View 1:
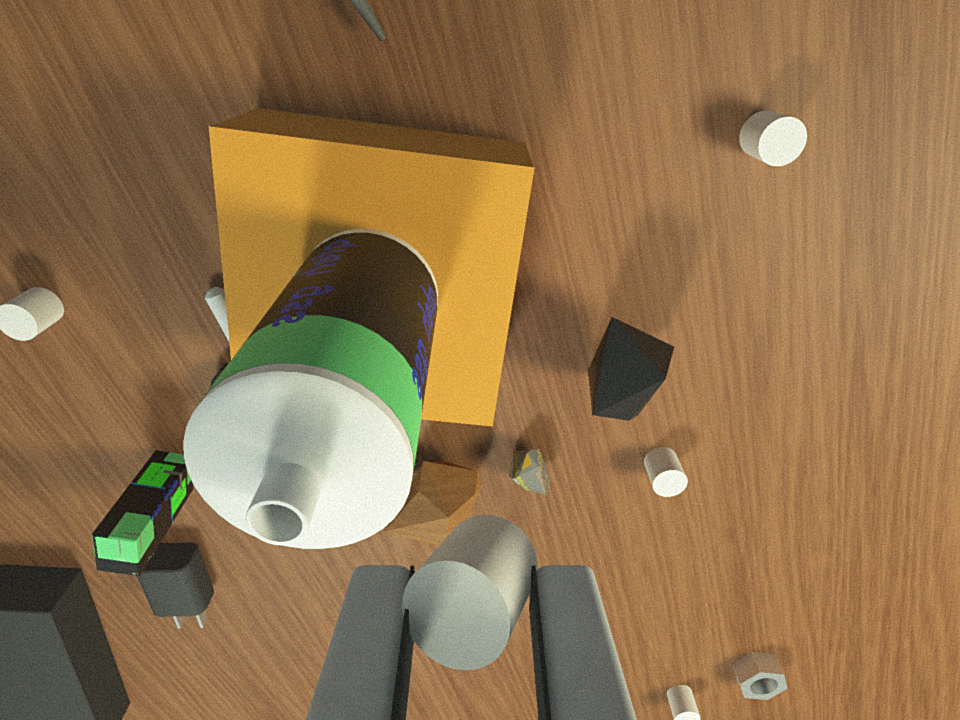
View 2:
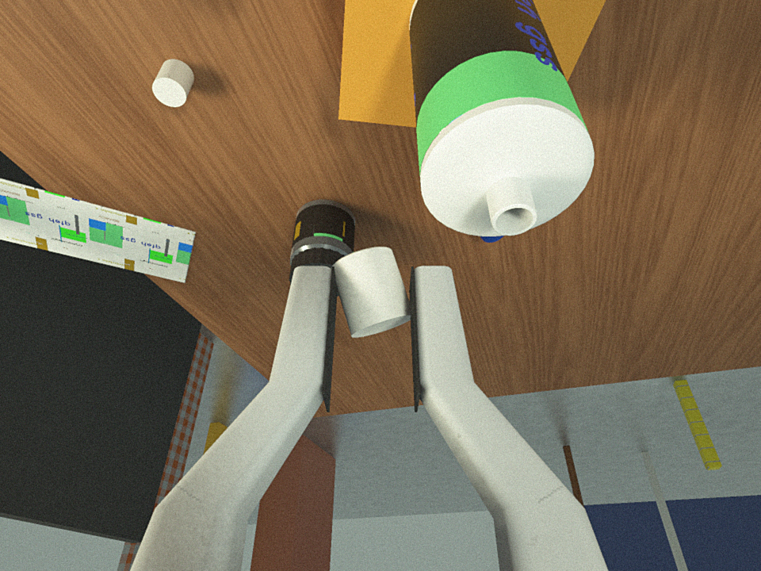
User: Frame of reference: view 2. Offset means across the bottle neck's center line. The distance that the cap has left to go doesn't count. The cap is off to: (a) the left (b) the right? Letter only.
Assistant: a
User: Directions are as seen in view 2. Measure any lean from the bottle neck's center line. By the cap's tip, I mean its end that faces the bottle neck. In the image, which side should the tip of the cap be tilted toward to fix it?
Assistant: Right
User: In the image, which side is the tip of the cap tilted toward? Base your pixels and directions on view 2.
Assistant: Left
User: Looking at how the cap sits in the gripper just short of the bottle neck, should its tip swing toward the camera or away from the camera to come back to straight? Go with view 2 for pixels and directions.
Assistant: Its tip should swing 25° away from the camera.
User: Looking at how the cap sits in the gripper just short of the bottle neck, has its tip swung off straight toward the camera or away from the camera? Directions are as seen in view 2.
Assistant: Its tip has swung 25° toward the camera.
